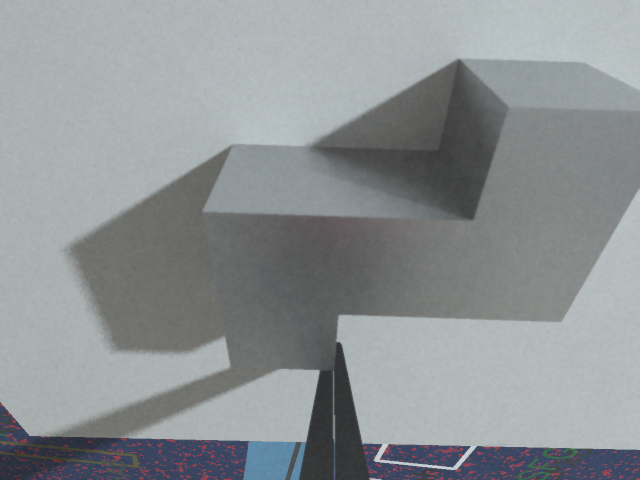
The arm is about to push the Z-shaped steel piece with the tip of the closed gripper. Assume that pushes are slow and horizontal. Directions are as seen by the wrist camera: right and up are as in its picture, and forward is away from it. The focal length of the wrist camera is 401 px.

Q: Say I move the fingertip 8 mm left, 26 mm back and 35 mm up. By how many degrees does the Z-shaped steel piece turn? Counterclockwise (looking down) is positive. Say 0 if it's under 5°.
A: -18

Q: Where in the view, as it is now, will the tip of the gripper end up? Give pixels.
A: [307, 247]

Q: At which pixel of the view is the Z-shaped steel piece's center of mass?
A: [390, 229]

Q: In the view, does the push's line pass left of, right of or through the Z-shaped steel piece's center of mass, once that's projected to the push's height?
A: Left of it

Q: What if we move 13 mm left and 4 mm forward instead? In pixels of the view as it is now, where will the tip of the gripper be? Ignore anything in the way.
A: [295, 344]

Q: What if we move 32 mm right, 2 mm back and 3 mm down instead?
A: [428, 356]

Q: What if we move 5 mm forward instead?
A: [332, 342]
